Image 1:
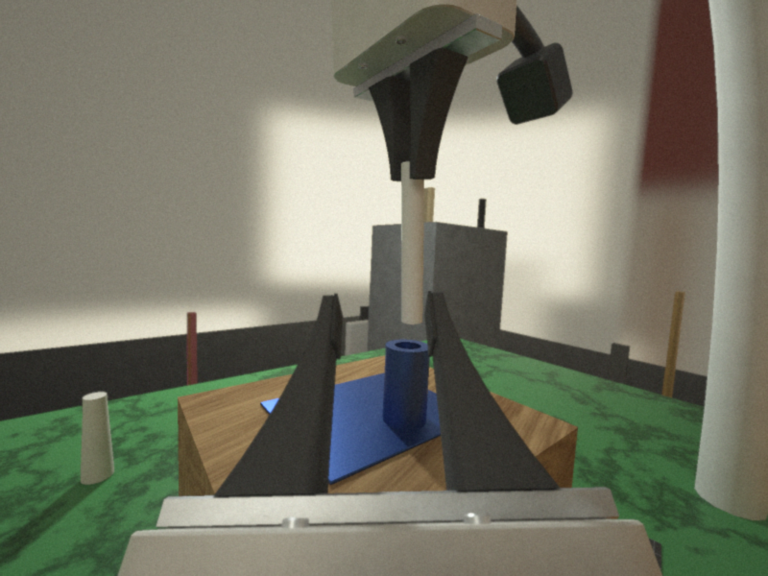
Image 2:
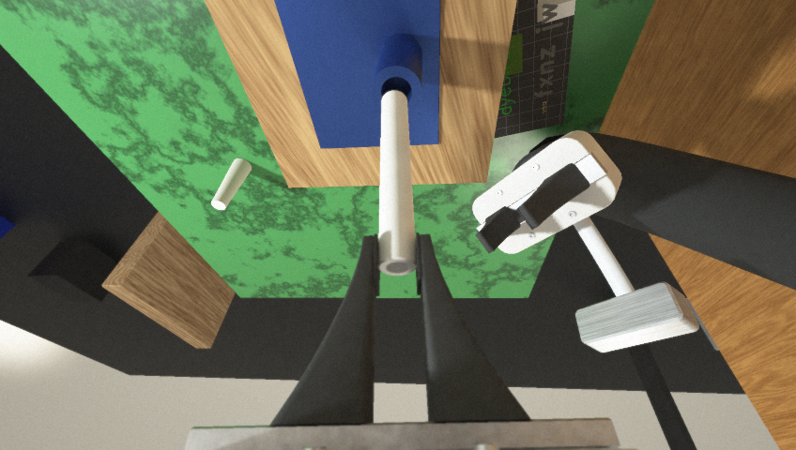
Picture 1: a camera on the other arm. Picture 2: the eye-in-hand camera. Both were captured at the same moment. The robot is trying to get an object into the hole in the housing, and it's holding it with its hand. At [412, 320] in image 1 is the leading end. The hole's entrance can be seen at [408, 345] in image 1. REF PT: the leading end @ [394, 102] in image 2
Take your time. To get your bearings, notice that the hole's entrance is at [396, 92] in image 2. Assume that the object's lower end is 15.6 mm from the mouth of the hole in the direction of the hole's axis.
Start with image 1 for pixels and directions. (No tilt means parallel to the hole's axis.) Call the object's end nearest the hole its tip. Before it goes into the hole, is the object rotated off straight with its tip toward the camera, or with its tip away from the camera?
It's rotated with its tip away from the camera.
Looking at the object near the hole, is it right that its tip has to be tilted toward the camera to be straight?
Yes
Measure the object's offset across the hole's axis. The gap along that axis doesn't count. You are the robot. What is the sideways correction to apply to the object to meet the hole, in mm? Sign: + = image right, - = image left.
-1.7 mm
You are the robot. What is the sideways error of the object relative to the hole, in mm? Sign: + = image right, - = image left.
+1.7 mm
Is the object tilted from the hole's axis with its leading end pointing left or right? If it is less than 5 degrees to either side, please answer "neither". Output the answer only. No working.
neither
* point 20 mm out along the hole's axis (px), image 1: [409, 314]
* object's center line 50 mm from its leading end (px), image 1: [412, 241]
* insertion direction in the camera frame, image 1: [-0.04, 0.99, 0.09]
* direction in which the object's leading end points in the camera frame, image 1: [0.01, 0.98, 0.21]
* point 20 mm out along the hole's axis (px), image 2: [394, 110]
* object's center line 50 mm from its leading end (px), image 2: [395, 172]
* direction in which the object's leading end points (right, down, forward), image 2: [-0.02, -0.82, 0.57]
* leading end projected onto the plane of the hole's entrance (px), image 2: [396, 88]
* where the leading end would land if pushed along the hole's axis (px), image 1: [410, 344]
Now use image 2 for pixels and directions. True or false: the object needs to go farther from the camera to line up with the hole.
True
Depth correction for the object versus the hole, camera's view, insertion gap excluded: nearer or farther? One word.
farther
